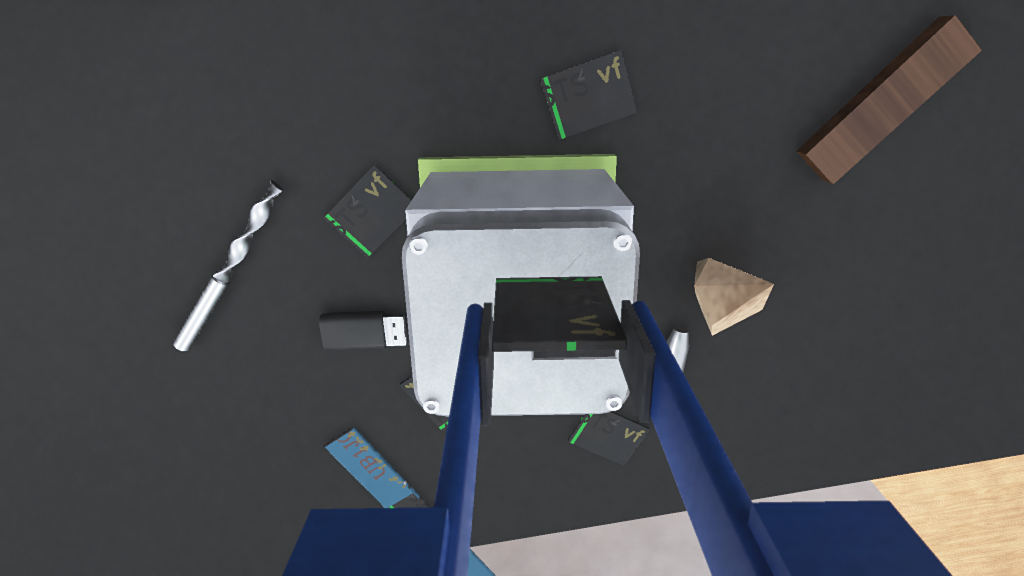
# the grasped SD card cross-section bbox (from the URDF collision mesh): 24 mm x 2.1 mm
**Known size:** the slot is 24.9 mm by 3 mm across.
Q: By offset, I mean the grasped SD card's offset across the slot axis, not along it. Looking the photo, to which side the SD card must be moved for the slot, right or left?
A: Right
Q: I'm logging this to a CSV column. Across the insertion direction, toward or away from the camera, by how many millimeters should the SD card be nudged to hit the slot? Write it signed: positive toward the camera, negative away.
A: -37.4
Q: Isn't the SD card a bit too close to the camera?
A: Yes
